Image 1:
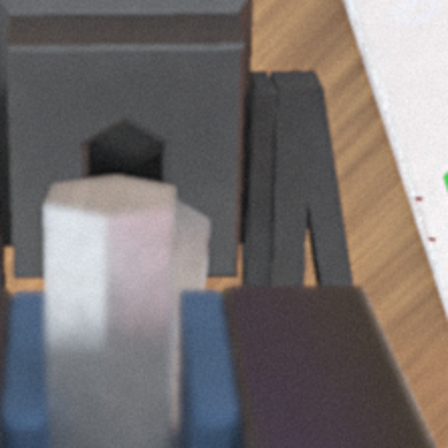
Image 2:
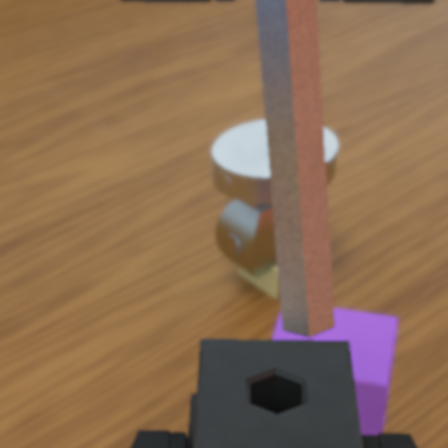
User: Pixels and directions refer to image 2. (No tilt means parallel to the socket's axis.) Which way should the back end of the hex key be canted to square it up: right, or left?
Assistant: It should be canted right.
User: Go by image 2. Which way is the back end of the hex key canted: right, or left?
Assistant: It's canted left.
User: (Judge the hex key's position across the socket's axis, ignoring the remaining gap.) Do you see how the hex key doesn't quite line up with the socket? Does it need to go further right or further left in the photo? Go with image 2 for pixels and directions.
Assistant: It needs to go further left.
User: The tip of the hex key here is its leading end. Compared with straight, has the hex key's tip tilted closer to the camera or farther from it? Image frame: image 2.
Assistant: Closer to the camera.
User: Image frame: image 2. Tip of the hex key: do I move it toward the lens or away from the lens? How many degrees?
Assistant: Away from the lens, 4.8°
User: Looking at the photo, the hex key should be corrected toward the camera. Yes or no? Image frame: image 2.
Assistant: No
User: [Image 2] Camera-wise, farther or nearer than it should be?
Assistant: Nearer
